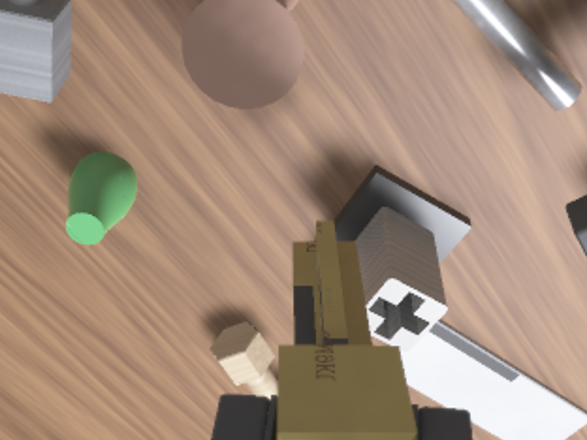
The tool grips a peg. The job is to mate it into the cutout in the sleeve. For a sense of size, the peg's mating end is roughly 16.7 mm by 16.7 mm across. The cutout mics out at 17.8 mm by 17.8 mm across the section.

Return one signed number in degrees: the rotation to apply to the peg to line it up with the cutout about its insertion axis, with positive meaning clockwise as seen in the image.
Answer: 30

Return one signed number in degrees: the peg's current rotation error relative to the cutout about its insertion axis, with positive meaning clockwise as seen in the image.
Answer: -30

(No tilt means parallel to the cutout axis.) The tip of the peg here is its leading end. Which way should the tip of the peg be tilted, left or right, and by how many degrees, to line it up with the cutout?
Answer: Right, 3 degrees

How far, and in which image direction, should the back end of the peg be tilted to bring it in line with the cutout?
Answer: 3° to the left

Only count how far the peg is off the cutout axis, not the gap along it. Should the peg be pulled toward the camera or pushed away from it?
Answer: pushed

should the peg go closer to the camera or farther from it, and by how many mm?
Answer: farther from the camera, 27 mm

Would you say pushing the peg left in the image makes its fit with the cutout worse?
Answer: Yes

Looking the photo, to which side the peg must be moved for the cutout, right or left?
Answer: Right

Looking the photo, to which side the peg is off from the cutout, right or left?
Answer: Left

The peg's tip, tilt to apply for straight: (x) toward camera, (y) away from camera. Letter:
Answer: x

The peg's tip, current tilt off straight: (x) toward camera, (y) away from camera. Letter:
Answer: y
